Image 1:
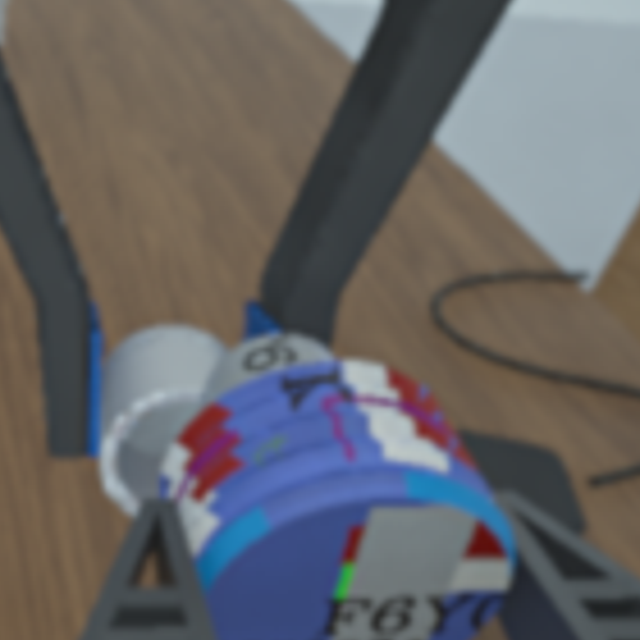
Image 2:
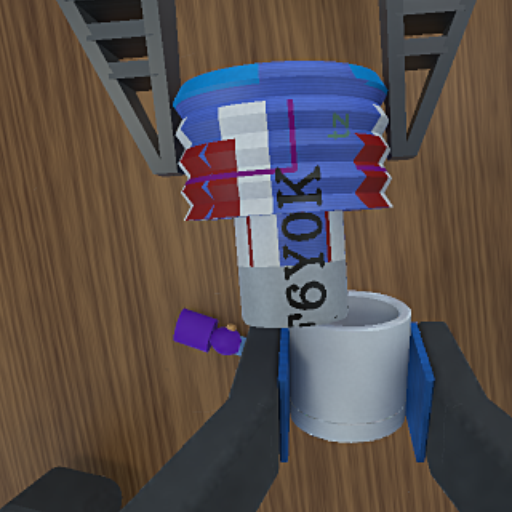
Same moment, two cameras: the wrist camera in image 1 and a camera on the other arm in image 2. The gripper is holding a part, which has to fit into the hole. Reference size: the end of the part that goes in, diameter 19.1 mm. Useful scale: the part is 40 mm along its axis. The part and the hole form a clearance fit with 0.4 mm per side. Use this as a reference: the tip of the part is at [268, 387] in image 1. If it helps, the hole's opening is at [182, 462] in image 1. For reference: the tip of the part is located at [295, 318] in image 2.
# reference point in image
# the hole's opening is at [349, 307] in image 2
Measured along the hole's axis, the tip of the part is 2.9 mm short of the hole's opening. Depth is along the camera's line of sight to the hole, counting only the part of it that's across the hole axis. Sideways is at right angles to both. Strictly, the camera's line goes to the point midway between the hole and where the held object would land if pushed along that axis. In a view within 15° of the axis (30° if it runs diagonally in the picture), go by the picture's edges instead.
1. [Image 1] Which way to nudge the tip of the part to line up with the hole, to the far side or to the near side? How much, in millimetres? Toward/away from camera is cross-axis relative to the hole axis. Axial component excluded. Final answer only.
10.0 mm to the far side

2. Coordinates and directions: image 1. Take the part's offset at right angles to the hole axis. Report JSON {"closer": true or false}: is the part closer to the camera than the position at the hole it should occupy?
{"closer": true}

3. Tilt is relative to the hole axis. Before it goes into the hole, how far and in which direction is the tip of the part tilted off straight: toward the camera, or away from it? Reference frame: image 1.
11° toward the camera

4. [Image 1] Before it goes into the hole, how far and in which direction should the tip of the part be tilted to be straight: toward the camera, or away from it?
11° away from the camera

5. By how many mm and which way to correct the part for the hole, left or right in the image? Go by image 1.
14.9 mm left
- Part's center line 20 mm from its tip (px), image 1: [304, 482]
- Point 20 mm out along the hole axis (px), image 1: [199, 539]
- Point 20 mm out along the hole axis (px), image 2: [352, 209]
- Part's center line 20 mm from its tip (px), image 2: [288, 205]
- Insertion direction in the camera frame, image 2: [0.00, 0.95, 0.32]
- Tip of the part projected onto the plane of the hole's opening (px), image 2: [295, 333]
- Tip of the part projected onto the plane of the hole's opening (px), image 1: [264, 378]
